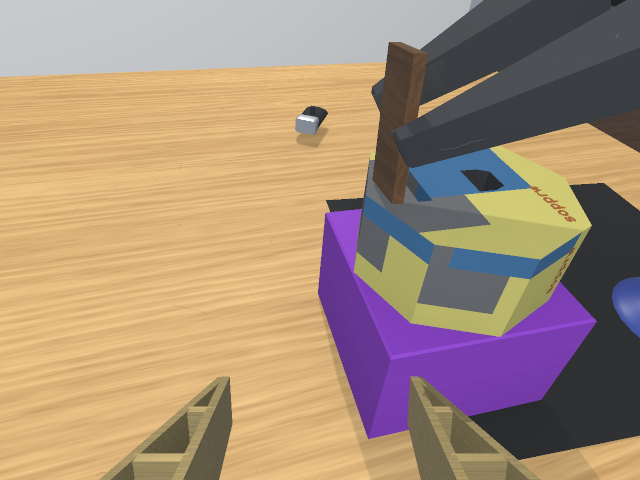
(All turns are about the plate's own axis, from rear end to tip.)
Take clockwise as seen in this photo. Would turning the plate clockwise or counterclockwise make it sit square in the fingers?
Clockwise
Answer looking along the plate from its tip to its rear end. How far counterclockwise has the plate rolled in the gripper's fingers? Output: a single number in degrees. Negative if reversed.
-4
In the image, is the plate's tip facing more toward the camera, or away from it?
Away
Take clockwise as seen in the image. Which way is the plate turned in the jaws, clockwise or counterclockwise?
Counterclockwise
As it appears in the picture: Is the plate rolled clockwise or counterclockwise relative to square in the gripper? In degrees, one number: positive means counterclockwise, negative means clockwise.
4
